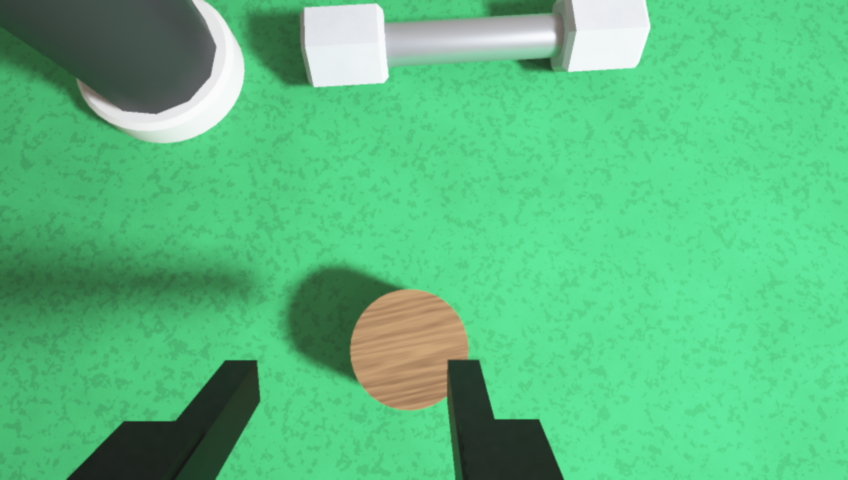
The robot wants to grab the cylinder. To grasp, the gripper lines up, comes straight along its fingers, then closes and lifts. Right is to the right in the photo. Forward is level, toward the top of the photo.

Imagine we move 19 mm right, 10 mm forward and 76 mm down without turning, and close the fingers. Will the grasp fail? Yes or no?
No

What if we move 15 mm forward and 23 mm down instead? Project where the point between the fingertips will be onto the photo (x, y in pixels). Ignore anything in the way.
(362, 336)

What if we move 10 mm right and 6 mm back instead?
(380, 399)

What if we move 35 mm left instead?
(252, 380)

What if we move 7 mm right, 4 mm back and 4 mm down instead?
(373, 389)

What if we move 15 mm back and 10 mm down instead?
(355, 419)

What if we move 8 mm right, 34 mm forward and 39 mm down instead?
(384, 293)

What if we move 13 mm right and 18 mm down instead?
(393, 375)
